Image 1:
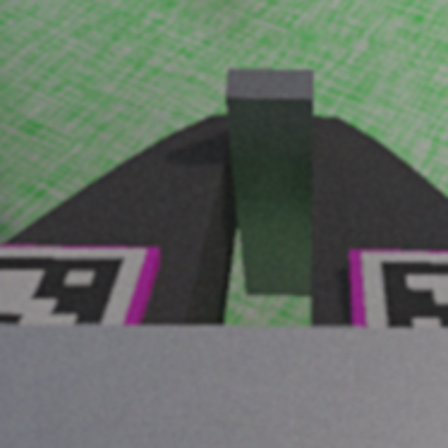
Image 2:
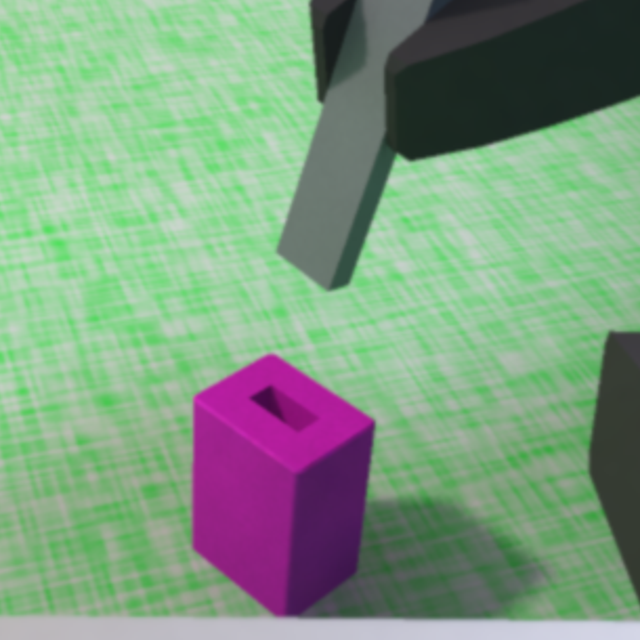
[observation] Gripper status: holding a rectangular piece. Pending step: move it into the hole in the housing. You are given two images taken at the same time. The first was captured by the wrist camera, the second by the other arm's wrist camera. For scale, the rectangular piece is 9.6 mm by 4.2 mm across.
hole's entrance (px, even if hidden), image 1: (285, 387)
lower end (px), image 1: (278, 283)
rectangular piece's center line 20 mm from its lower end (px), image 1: (275, 213)
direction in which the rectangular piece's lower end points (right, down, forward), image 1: [-0.04, 0.58, 0.81]
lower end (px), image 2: (312, 268)
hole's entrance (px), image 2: (284, 408)
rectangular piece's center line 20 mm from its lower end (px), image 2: (360, 129)
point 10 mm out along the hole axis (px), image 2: (288, 352)
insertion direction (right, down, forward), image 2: [-0.06, 0.78, 0.62]
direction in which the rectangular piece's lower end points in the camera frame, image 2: [-0.28, 0.79, 0.54]
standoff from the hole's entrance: 26 mm
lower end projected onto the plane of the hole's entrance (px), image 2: (299, 422)
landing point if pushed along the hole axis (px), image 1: (263, 382)
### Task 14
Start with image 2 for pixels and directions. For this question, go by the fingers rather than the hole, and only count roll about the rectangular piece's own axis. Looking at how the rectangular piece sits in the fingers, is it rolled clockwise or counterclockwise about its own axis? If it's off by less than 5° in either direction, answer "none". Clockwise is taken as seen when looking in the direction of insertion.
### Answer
none
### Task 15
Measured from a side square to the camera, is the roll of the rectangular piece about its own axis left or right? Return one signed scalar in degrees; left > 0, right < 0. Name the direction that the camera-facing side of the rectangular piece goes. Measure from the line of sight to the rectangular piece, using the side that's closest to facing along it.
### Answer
34
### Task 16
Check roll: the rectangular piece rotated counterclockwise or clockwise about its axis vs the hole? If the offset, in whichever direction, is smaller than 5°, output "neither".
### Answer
neither
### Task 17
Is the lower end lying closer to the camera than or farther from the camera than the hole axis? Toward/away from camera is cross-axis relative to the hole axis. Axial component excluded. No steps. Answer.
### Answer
closer
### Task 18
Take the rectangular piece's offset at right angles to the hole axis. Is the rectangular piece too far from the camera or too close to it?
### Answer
Too close to the camera, by 3 mm.
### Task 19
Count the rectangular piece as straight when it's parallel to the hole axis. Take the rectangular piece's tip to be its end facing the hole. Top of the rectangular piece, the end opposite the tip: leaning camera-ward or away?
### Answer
Away
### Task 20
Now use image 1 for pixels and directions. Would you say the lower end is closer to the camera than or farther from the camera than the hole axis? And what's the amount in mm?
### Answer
0 mm
